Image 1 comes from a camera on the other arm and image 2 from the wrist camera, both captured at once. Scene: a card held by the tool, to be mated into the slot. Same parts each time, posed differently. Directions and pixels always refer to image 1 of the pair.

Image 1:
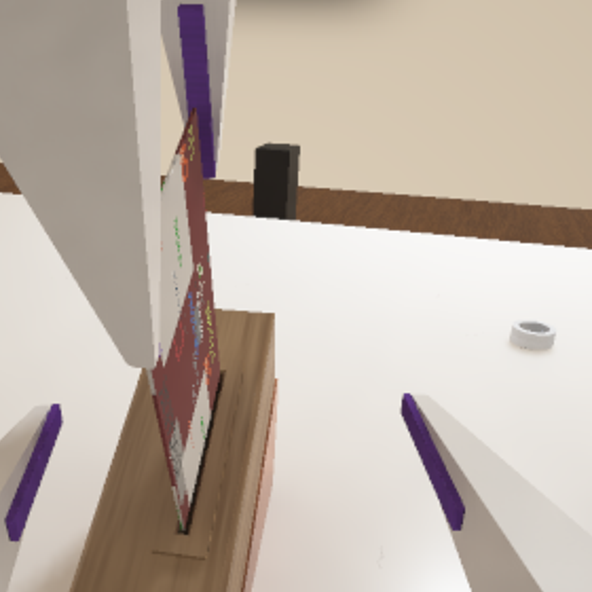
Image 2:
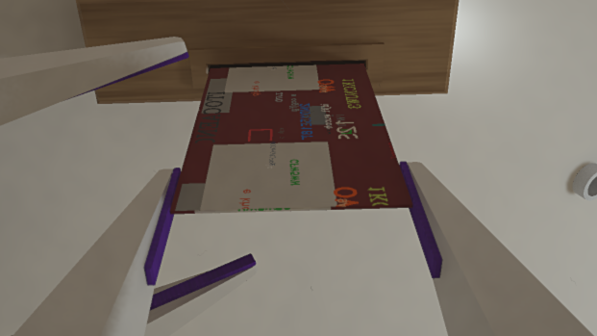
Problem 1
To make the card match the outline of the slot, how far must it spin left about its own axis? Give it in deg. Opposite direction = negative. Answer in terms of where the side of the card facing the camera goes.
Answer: 0

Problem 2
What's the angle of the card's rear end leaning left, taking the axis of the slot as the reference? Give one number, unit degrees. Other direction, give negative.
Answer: 0

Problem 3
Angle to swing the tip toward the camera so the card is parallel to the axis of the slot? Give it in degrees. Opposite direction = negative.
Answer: 0

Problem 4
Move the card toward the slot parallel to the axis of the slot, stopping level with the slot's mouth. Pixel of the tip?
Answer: x=202, y=444

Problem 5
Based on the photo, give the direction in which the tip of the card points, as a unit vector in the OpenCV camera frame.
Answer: [0.06, 0.64, 0.77]

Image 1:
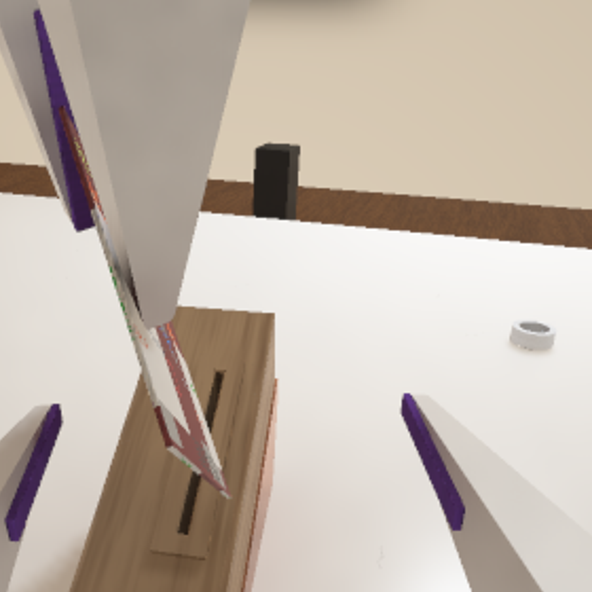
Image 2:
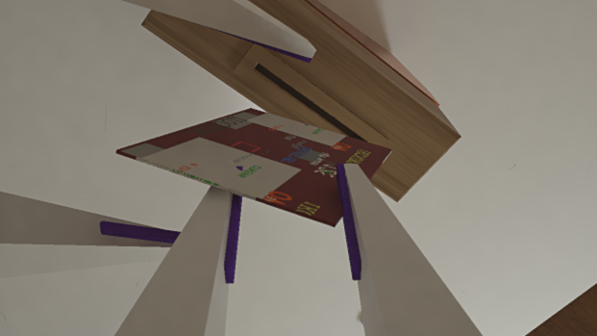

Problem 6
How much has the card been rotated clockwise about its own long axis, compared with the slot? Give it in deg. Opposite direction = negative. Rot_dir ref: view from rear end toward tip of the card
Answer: -26

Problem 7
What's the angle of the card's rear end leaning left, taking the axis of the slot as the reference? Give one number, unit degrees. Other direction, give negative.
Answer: 6

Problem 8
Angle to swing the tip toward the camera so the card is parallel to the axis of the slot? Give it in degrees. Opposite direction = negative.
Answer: 25

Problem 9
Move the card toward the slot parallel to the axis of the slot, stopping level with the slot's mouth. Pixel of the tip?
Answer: x=202, y=444

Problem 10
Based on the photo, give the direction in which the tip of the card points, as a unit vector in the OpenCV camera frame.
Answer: [0.10, 0.24, 0.97]

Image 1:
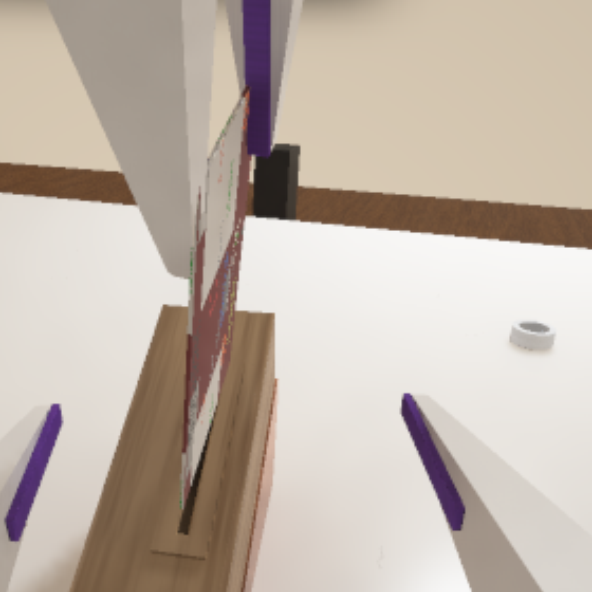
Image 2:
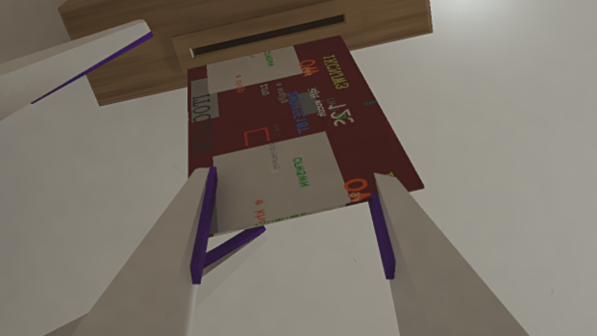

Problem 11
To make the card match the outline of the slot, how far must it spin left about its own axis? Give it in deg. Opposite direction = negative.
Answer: -3

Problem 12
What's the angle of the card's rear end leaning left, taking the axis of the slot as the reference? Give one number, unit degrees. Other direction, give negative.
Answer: -8

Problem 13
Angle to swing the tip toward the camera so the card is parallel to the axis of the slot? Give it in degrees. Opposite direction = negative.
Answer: -4

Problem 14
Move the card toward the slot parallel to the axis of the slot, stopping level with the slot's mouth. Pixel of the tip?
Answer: x=209, y=450

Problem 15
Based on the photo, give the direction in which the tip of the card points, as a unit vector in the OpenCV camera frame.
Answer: [-0.07, 0.70, 0.71]

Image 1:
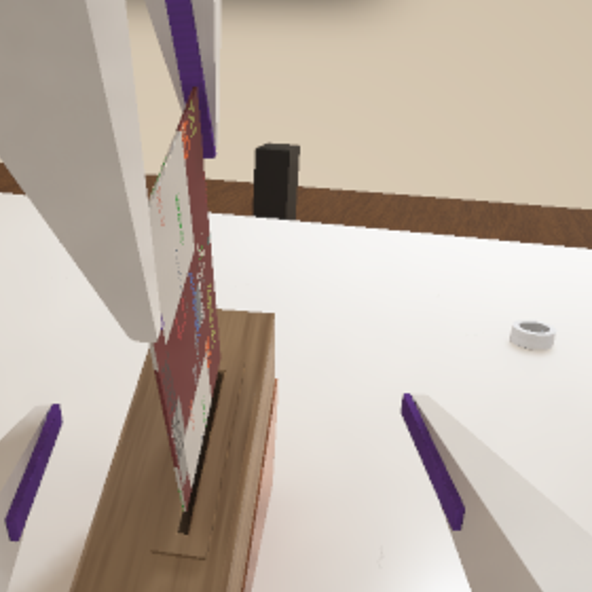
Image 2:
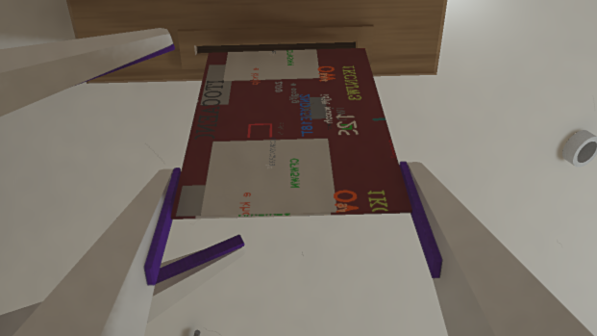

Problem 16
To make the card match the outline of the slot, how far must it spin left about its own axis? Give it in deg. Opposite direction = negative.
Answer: 0

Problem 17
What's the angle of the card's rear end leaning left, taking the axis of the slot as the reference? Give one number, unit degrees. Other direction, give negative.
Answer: 0

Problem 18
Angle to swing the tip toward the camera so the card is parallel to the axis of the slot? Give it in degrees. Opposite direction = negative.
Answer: 0

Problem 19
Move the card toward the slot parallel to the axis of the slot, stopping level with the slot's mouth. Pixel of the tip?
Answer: x=204, y=434

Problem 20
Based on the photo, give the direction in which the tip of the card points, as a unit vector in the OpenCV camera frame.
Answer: [0.06, 0.64, 0.77]

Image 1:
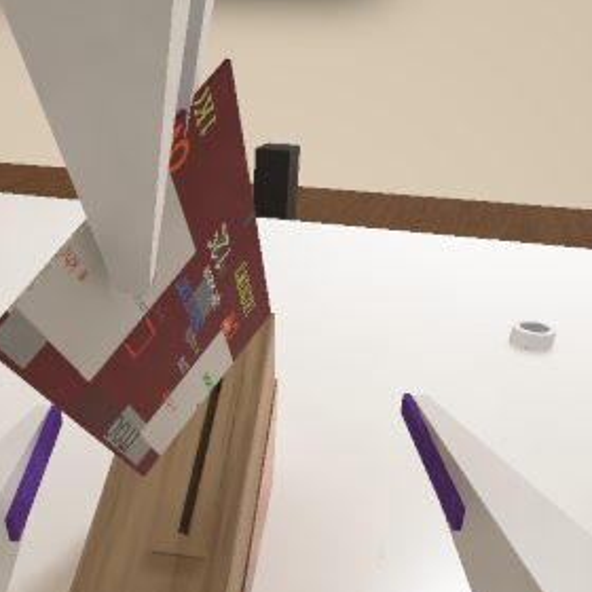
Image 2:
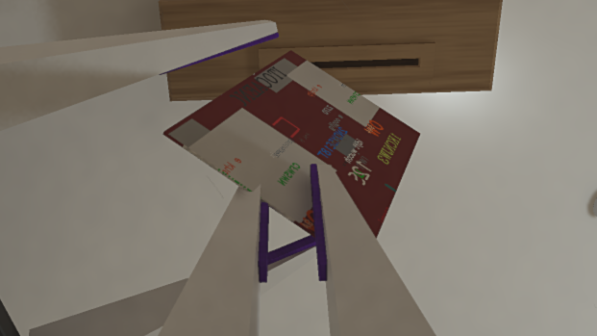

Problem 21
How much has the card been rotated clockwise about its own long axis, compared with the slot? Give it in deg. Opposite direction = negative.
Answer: 30

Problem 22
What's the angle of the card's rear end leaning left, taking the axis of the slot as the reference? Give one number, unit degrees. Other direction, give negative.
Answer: 7

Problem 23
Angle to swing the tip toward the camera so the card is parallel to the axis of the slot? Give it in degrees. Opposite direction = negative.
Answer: 20

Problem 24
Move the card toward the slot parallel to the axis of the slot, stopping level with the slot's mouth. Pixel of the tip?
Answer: x=214, y=445

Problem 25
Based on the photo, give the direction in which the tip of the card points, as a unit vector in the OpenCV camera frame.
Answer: [0.14, 0.33, 0.94]

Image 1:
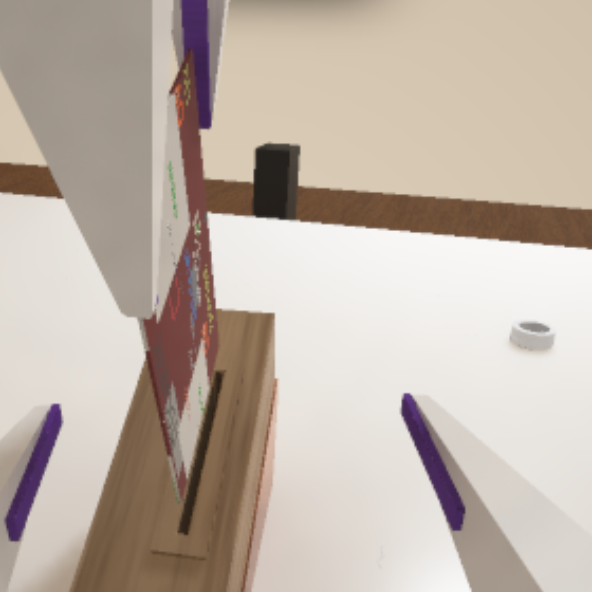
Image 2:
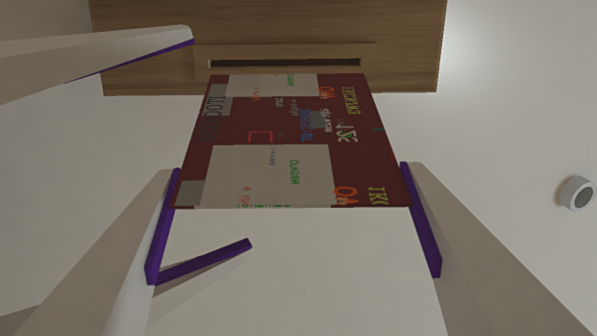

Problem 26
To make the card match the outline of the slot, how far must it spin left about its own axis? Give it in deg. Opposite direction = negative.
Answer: 0

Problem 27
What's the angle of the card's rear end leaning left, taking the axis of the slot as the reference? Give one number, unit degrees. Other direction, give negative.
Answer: 0

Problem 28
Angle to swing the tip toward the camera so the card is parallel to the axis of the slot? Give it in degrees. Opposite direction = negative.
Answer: 0

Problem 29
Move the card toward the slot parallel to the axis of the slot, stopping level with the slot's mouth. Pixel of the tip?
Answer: x=204, y=442

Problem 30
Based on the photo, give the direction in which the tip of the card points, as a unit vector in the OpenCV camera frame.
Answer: [0.06, 0.64, 0.77]
